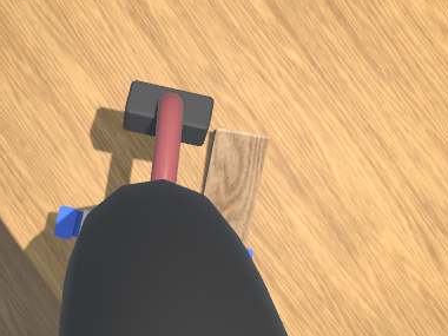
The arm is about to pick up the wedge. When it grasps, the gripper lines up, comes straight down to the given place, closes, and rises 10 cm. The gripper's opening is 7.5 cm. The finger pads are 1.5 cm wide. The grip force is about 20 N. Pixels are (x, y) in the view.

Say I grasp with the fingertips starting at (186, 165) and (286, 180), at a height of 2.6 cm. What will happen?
The fingers miss it, and close on air.
